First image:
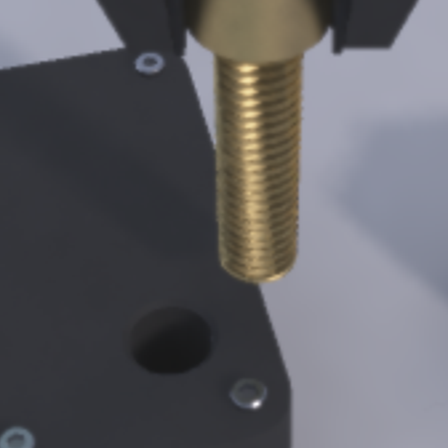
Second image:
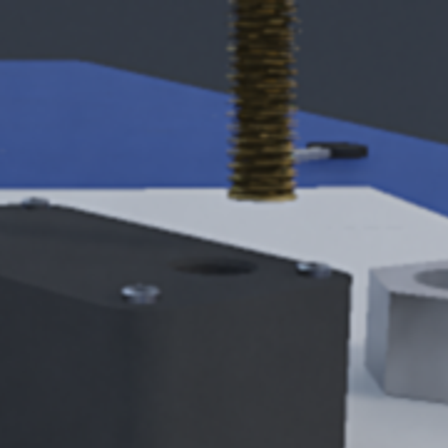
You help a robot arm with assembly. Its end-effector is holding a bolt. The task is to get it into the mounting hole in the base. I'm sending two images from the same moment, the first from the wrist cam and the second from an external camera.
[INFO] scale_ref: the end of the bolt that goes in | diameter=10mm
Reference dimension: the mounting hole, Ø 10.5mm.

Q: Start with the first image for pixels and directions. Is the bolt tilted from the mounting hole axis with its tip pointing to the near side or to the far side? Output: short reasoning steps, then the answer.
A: If it were straight, the bolt would be seen about 39° from end-on
It's seen about 43° from end-on
Its top leans 43 - 39 = 4° to the far side, so its tip points to the near side
Final answer: Near side
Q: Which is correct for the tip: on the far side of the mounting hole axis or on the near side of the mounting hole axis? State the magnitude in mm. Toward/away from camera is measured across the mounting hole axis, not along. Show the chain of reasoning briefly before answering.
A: The first image: tip at [258, 256], mounting hole at [170, 336]
The second image: tip at [262, 199], mounting hole at [212, 265]
Let g be the gap along the axis, d the offset away from the first image's camera, and s the offset to the right in the first image
s ≈ 11.4 mm
In the first image it looks 8.8 mm out along the axis: 0.59 g + 0.8 d - 0.04 s = 8.8
In the second image it looks 8.9 mm out along the axis: 0.98 g + 0.16 d + 0.1 s = 8.9
Solving: g = 6.9 mm, d = 6.5 mm
Final answer: Far side, 6.5 mm
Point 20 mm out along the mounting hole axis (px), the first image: [161, 232]
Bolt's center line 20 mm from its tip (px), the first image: [258, 136]
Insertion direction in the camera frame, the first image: [0.01, 0.67, 0.74]
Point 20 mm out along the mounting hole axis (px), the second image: [214, 103]
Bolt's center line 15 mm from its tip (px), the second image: [262, 81]
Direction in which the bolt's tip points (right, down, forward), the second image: [-0.03, 0.94, 0.33]
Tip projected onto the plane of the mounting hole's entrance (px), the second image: [261, 251]
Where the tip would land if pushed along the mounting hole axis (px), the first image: [258, 290]
